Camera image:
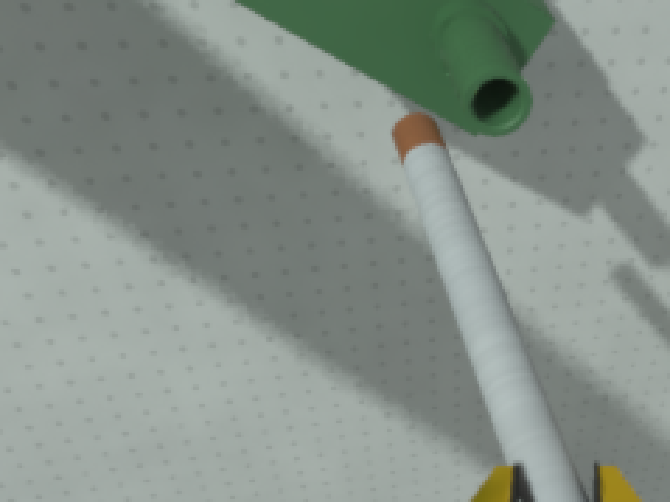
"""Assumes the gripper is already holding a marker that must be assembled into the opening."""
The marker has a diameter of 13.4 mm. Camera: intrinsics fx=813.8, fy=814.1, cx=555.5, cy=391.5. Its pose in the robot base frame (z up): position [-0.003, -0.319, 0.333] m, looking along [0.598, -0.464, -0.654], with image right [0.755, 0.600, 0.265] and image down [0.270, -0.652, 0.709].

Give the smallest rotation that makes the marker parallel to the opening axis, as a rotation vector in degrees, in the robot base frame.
[-4, -8, 0]
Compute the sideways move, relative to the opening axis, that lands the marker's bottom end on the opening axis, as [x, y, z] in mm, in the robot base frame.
[16.9, 18.7, 0.0]
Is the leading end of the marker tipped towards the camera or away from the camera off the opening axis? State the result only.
Towards
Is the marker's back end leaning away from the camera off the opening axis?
Yes
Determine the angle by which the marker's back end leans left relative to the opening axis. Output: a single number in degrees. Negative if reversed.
-1.6
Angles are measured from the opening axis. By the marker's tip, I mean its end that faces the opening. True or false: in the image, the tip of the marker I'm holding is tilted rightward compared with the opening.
False
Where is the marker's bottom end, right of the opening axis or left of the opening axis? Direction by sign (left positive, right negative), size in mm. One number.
25.1
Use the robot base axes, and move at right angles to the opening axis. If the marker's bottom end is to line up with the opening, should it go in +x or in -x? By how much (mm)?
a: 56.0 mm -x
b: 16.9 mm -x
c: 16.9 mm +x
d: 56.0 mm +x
c
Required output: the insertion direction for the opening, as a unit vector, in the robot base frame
[0.00, 0.00, -1.00]
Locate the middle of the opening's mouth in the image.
(498, 104)
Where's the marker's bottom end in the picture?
(414, 130)
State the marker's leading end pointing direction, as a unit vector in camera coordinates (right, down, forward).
[-0.32, -0.78, 0.53]
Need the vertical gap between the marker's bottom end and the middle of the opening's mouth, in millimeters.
1.0 mm
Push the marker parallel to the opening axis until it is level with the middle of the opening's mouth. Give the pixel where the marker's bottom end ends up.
(414, 129)
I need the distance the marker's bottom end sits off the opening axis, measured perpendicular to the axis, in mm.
25.2 mm
